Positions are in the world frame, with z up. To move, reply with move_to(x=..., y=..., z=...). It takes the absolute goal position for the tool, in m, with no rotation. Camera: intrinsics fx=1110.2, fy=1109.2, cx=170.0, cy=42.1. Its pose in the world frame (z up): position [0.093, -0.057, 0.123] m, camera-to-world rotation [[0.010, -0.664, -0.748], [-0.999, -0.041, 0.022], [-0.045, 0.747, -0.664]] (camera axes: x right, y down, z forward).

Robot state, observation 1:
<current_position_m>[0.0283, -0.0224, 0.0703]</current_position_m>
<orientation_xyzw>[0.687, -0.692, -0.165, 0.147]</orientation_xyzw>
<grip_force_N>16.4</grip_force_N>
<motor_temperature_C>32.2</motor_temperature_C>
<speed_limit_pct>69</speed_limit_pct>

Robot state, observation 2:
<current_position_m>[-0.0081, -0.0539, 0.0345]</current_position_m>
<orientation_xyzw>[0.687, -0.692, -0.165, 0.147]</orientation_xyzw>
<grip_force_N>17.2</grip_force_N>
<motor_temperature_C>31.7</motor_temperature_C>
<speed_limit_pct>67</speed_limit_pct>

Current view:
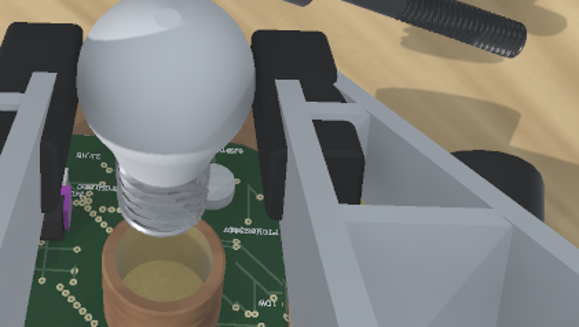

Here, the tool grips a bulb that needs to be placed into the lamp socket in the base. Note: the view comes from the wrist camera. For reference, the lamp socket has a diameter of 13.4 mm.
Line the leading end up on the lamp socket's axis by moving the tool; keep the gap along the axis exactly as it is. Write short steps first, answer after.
Now at [-0.0081, -0.0539, 0.0345]
Move by [0.0000, -0.0005, 0.0017]
x: -0.0081 + 0.0000 = -0.0081
y: -0.0539 - 0.0005 = -0.0544
z: 0.0345 + 0.0017 = 0.0362
=> move_to(x=-0.0081, y=-0.0544, z=0.0362)
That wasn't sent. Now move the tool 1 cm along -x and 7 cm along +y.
move_to(x=-0.0181, y=0.0161, z=0.0345)
